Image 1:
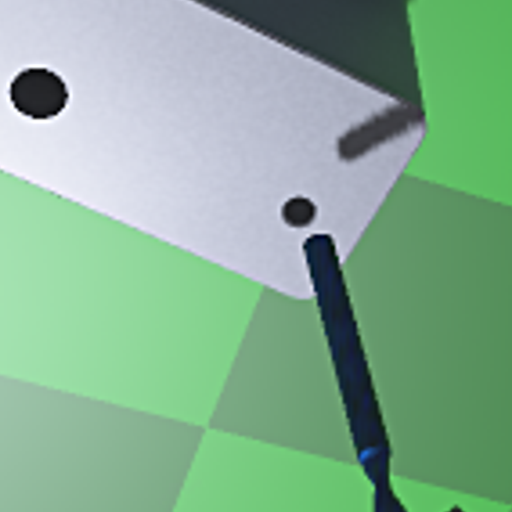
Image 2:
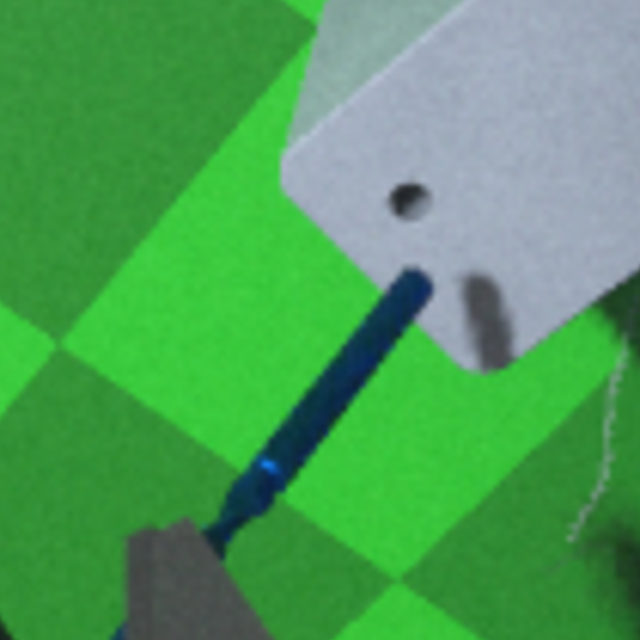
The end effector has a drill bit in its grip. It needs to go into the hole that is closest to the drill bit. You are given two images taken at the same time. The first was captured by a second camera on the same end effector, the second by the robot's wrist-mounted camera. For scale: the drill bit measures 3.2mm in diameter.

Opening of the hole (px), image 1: (299, 212)
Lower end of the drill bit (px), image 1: (317, 242)
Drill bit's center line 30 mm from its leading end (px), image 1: (384, 490)
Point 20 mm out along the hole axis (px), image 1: (300, 316)
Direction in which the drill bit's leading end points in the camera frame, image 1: [-0.26, -0.67, 0.69]
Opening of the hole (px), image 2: (411, 204)
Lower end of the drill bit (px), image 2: (417, 282)
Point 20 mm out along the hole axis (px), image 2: (394, 326)
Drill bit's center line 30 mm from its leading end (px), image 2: (242, 509)
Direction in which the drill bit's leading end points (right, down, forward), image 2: [0.50, -0.58, 0.65]
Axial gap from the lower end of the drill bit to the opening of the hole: 9 mm
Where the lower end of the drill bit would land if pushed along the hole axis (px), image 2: (424, 229)
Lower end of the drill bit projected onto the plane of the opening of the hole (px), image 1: (316, 198)
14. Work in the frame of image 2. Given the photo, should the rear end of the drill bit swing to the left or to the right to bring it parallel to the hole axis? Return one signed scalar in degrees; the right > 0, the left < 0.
19
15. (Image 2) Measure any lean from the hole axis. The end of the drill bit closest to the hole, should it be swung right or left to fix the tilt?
It should be swung left.
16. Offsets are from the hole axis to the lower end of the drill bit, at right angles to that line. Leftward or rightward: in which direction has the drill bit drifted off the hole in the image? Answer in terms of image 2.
Rightward
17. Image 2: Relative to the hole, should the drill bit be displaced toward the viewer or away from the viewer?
Toward the viewer
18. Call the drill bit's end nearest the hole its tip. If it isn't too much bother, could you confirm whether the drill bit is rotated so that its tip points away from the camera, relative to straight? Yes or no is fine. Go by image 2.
No
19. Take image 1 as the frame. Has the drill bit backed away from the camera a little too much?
No
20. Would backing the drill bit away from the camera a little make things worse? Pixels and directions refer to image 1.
No
